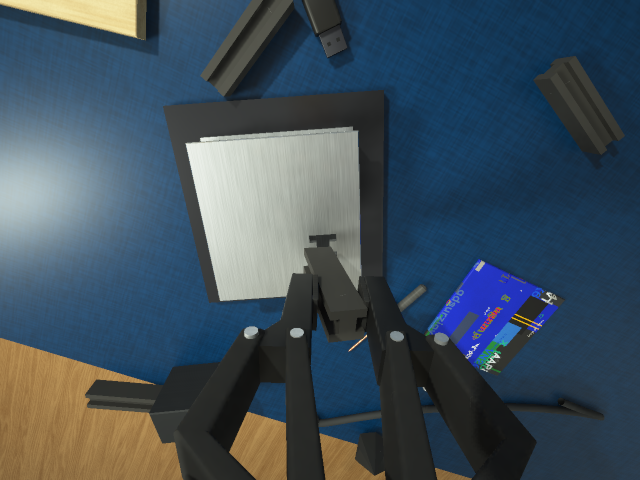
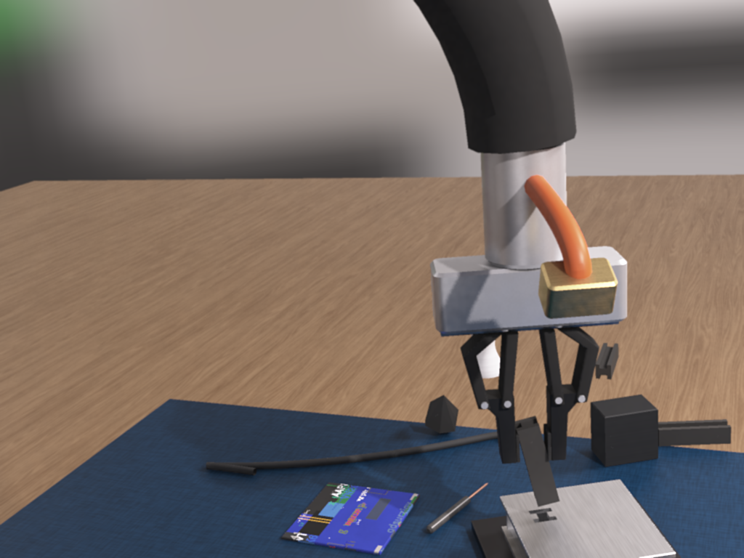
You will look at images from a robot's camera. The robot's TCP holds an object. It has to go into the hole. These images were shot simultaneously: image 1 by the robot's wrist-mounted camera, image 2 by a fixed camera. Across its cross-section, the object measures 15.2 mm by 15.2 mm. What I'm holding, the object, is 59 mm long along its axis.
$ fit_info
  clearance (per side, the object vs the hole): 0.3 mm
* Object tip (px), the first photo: x=317, y=259
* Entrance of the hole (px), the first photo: x=323, y=247
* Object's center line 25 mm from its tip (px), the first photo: x=327, y=282
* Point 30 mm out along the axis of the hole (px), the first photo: x=325, y=271
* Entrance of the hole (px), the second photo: x=542, y=515
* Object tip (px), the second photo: x=547, y=498
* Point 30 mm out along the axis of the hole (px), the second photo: x=541, y=476
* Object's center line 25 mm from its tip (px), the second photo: x=538, y=466
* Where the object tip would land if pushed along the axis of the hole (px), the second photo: x=547, y=512
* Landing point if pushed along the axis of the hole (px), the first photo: x=316, y=251
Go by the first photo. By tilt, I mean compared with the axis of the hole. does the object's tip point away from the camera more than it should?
no
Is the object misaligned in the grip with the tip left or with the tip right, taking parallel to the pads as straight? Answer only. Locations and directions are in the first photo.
Left
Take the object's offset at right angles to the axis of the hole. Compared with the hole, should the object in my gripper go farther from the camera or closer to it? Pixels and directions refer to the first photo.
It should go closer to the camera.
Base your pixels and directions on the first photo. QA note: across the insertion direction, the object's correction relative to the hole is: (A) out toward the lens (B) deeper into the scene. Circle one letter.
A
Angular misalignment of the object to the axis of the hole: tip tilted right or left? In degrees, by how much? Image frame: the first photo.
11 deg left
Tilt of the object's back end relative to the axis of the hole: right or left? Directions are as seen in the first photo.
Right
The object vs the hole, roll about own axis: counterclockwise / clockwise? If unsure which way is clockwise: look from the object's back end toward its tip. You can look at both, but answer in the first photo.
Clockwise
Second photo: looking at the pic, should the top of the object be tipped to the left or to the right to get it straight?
right
